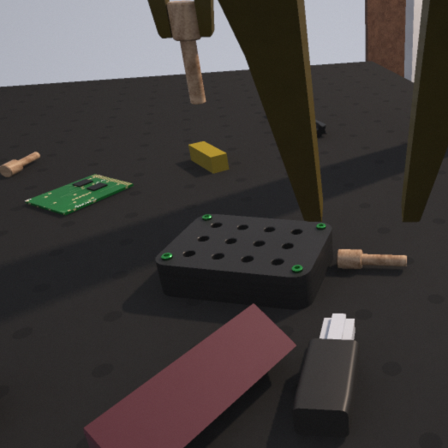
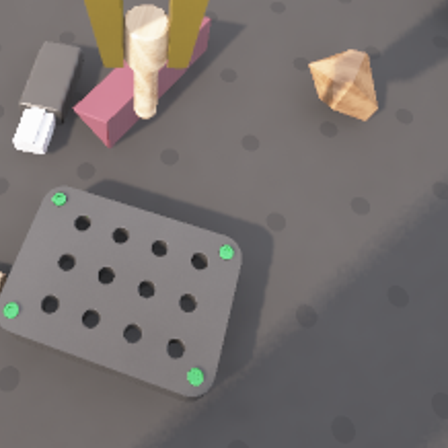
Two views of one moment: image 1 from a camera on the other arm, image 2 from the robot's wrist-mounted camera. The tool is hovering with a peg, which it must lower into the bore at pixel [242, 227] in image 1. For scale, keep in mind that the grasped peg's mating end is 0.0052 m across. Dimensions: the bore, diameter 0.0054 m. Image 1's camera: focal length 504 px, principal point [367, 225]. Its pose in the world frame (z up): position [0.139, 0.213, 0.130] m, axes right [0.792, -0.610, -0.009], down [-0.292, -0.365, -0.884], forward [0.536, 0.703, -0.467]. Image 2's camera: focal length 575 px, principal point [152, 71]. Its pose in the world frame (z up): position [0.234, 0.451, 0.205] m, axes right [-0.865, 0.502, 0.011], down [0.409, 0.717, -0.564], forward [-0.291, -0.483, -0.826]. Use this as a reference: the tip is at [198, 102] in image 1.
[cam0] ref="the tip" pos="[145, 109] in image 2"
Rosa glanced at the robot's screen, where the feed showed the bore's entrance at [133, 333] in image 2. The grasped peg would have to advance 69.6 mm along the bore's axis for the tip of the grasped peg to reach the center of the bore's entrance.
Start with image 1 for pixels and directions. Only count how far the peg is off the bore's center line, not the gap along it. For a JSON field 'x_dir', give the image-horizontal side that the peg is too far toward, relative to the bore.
left
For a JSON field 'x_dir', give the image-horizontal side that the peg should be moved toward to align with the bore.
right
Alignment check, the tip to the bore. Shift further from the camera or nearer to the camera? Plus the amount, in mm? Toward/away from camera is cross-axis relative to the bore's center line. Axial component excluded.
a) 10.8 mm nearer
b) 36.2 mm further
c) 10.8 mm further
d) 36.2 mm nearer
b
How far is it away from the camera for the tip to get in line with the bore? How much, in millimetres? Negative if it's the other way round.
36.2
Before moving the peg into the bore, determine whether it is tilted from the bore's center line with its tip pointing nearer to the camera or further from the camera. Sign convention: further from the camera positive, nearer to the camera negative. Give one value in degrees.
1
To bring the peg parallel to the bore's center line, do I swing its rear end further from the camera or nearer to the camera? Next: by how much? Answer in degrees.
further, 1°
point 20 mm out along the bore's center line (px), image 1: [237, 189]
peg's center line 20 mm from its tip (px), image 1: [188, 43]
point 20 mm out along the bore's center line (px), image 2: [131, 319]
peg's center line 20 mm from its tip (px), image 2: [146, 59]
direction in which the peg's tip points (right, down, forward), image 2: [-0.01, 0.58, 0.82]
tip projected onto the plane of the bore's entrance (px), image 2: [145, 214]
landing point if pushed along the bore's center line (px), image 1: [226, 269]
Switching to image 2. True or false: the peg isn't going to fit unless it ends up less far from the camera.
True
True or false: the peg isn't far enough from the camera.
False
